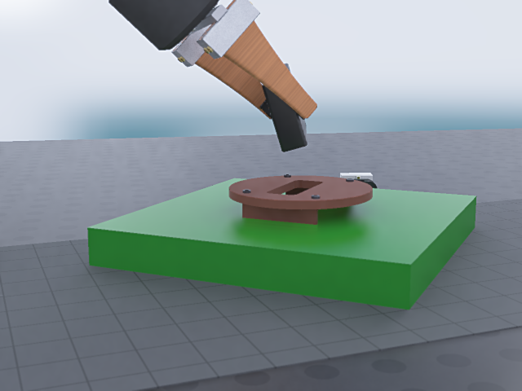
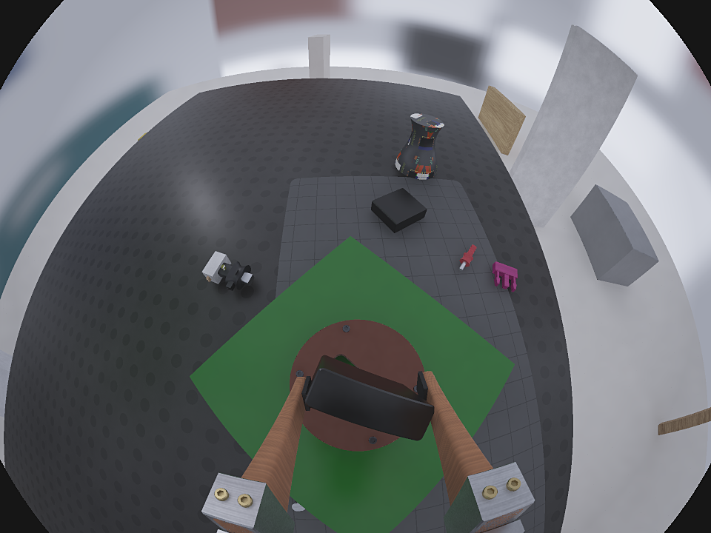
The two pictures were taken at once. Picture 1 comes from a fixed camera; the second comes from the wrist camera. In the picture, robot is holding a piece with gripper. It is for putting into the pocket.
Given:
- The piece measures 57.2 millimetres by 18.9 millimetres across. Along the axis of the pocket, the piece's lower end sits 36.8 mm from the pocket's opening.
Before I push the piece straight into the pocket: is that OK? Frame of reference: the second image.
Not yet. Tilt the piece's tail end 4 degrees to the left and 19 degrees toward the top of the picture, pivoting on its lower end. Twist it 21 degrees clockwise, as seen from its tail end. Shift the piece 1.9 mm to the right. Then guide it straight in.
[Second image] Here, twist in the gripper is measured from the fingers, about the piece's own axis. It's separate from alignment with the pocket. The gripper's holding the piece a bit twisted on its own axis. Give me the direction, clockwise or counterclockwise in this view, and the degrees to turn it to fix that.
Counterclockwise, 25°
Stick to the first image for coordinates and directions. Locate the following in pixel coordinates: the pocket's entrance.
[295, 187]
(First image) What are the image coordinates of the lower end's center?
[294, 138]
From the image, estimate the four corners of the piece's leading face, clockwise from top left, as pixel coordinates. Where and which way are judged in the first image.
[283, 130], [305, 124], [306, 146], [283, 152]
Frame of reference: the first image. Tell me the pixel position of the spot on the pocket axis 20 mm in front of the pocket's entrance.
[296, 160]
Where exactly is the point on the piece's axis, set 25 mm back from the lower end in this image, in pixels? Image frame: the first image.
[285, 106]
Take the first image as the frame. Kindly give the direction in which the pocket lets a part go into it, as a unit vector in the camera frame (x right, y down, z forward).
[0.00, 0.98, 0.19]
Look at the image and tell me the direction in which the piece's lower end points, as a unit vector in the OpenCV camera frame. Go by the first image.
[0.29, 0.90, 0.33]
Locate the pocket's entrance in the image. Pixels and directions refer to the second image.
[359, 388]
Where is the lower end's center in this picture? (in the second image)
[359, 384]
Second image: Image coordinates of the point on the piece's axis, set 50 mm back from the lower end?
[373, 408]
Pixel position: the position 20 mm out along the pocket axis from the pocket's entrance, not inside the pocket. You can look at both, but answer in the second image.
[360, 385]
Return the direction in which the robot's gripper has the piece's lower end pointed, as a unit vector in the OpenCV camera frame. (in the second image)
[-0.11, 0.21, 0.97]
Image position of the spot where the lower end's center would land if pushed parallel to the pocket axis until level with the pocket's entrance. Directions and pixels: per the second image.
[356, 388]
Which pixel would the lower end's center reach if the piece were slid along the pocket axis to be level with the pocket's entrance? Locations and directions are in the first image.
[294, 186]
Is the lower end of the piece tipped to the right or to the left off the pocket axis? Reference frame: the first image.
right
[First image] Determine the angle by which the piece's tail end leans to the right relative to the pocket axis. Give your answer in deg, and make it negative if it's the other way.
-16
